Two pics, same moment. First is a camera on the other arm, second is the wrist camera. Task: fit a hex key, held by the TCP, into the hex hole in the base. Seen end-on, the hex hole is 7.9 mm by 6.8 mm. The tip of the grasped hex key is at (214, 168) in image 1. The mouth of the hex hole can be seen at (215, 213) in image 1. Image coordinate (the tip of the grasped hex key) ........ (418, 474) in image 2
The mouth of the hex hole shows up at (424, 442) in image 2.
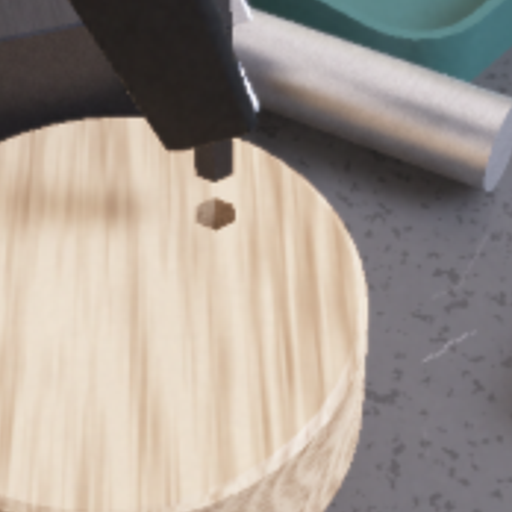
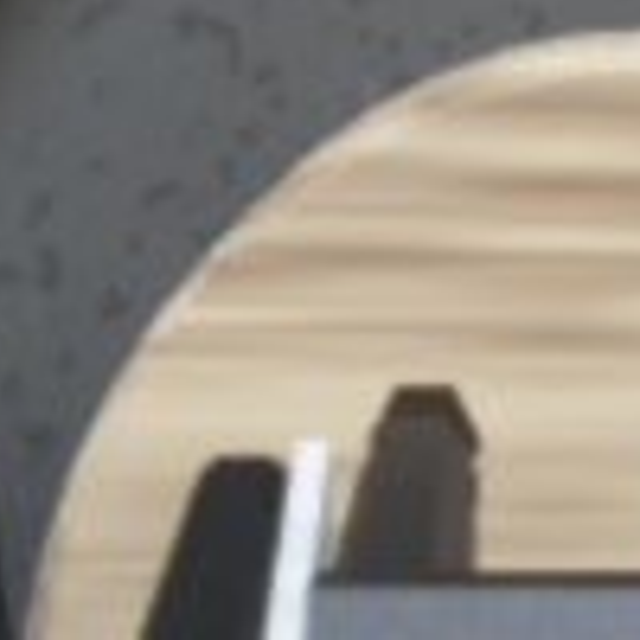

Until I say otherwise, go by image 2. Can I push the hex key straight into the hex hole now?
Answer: Yes. It's lined up and straight, so slide it straight in.

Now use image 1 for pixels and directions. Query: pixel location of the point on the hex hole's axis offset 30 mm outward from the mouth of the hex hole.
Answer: (210, 88)

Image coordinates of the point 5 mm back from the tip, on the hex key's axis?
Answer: (213, 148)

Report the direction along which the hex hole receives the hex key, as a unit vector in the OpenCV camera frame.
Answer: [0.06, 0.75, 0.66]

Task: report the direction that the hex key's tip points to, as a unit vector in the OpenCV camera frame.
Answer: [0.06, 0.75, 0.66]

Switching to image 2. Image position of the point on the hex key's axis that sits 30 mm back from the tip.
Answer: (399, 590)

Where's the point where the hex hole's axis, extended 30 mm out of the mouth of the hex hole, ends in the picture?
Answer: (407, 543)

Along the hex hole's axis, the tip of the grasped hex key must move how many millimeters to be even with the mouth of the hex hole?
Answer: 11.3 mm

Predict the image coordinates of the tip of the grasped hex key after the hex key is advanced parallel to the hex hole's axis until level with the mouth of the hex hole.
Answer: (424, 441)

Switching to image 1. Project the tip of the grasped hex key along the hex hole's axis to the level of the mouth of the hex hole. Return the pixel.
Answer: (215, 213)
